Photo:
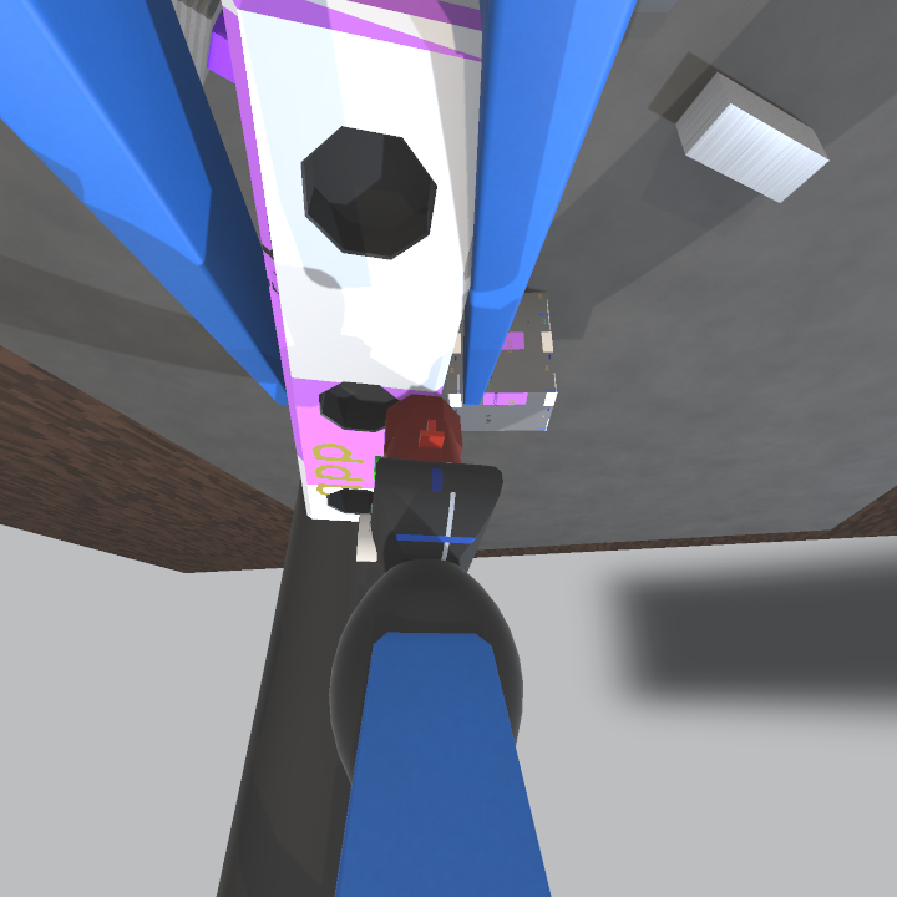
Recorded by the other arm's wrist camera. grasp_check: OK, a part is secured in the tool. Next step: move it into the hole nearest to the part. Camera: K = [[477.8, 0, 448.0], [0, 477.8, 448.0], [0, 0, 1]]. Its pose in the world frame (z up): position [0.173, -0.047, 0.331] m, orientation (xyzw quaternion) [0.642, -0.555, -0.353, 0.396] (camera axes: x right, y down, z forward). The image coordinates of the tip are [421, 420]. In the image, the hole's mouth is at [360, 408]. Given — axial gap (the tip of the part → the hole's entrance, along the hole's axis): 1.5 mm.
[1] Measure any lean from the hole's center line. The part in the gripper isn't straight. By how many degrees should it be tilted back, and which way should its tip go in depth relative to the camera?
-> 10°, tip toward the camera

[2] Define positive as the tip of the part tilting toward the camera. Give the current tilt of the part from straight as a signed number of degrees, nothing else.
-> -10

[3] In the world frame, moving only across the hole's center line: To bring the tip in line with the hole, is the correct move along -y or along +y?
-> +y

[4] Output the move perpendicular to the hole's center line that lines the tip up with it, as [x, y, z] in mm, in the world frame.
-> [0.7, 13.2, 0.1]

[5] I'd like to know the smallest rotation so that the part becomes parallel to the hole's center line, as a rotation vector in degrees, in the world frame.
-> [-1, -10, 0]

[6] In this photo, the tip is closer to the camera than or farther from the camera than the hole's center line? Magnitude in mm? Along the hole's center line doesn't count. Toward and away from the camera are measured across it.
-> 0.7 mm farther
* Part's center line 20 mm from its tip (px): [423, 495]
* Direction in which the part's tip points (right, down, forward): [-0.05, -0.74, 0.67]
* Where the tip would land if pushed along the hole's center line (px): [421, 415]
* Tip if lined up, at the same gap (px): [360, 414]
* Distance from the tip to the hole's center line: 13.2 mm
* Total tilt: 10°
